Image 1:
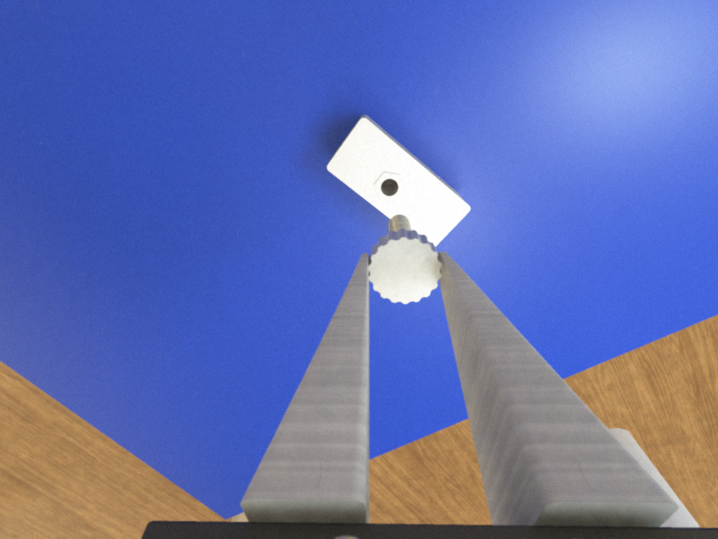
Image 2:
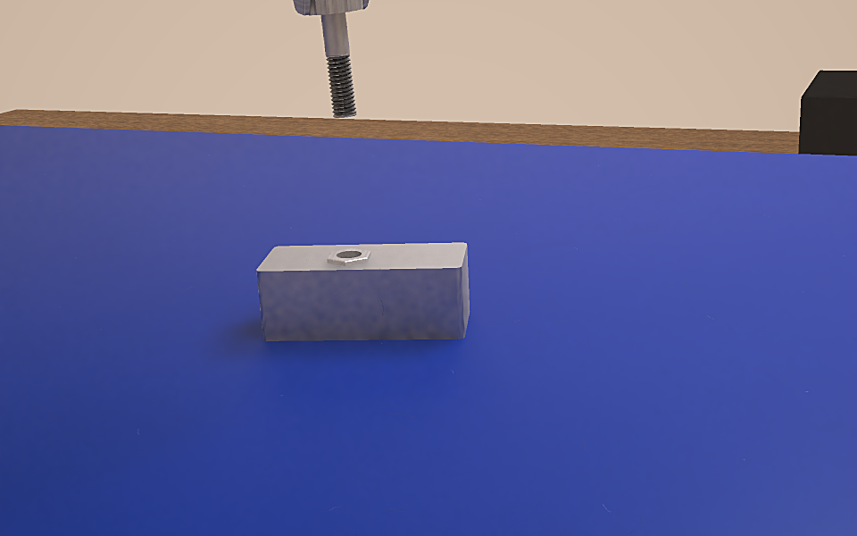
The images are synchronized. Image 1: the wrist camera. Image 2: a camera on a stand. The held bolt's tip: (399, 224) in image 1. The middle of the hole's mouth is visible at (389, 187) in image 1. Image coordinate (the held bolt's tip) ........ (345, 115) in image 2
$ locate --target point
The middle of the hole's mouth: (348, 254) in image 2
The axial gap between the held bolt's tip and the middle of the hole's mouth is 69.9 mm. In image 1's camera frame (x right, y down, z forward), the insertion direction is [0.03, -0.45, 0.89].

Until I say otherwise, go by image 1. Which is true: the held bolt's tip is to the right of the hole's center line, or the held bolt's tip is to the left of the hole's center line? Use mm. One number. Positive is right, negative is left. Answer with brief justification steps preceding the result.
Tip at (399, 224), hole at (389, 187)
Gap along the axis ≈ 69.9 mm
Pushed straight in, it lands at (392, 191)
Its miss has a component of 2.9 px right
Scale that way ≈ 1.4 px/mm
Offset = 2.9 / 1.4 = 2.1 mm
=> 2.1
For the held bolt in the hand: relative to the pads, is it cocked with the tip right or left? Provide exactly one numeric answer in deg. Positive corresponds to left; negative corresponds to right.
-2
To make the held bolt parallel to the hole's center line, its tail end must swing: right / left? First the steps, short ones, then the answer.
Tip at (399, 224)
50 mm back along its center line: (403, 262)
If it were straight, that would be at (407, 264)
The difference has a component of 4.6 px left
At about 2.42 px/mm, that's 4.6 / 2.42 = 1.9 mm
Its tail end leans asin(1.9 / 50) = 2° that way, so its tip points right
=> right
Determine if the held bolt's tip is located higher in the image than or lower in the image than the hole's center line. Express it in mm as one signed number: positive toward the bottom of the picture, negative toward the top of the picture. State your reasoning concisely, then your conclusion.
Tip at (399, 224), hole at (389, 187)
Gap along the axis ≈ 69.9 mm
Pushed straight in, it lands at (392, 191)
Its miss has a component of 3.6 px toward the bottom of the picture
Scale that way ≈ 1.39 px/mm
Offset = 3.6 / 1.39 = 2.6 mm
=> 2.6
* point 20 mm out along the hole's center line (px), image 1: (391, 194)
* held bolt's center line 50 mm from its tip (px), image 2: (332, 9)
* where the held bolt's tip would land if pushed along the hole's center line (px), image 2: (355, 254)
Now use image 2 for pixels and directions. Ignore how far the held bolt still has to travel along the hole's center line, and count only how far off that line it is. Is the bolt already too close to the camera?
Yes
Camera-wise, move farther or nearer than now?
Farther
